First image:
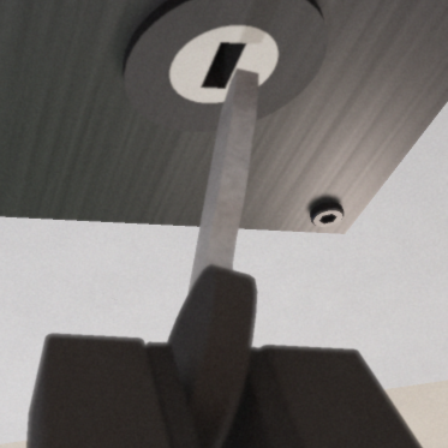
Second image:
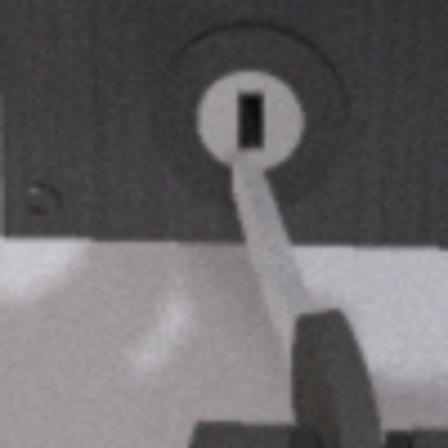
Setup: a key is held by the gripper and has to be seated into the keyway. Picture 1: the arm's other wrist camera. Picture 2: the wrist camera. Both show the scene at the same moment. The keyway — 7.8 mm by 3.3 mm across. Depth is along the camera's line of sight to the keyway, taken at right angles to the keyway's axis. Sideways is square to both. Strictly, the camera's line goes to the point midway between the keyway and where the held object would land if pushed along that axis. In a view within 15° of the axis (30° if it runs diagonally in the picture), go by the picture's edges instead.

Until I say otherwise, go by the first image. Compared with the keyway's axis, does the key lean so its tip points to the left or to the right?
Right

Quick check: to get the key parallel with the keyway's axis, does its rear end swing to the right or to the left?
Right

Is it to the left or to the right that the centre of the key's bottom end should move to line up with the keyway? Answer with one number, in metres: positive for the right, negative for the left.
-0.0021

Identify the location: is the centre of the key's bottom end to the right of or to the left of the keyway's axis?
Right

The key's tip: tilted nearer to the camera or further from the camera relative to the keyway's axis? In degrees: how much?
Further, 9°

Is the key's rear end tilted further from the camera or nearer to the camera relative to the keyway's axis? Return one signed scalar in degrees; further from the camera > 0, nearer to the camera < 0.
-9

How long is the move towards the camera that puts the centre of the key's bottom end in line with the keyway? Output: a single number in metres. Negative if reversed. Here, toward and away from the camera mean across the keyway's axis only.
-0.0031

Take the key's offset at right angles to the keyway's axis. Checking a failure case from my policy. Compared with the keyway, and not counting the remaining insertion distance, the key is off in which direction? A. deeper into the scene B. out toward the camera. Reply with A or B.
B
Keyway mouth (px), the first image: (222, 65)
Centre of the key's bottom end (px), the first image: (244, 77)
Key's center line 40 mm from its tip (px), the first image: (200, 344)
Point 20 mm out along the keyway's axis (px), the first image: (250, 186)
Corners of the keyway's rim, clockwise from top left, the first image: (220, 41), (246, 42), (225, 88), (200, 87)
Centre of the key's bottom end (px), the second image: (242, 174)
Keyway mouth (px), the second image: (250, 121)
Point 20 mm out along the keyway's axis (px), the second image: (235, 213)
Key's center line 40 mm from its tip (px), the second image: (325, 413)
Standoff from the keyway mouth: 0.0059 m
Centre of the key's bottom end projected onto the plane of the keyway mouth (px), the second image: (247, 148)
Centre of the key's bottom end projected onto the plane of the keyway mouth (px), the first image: (236, 43)

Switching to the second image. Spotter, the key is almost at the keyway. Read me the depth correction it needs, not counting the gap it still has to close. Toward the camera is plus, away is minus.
+3.7 mm

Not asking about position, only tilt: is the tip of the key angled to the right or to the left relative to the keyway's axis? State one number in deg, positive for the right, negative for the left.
-16

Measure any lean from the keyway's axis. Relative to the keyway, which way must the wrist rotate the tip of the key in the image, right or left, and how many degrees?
Right, 16 degrees
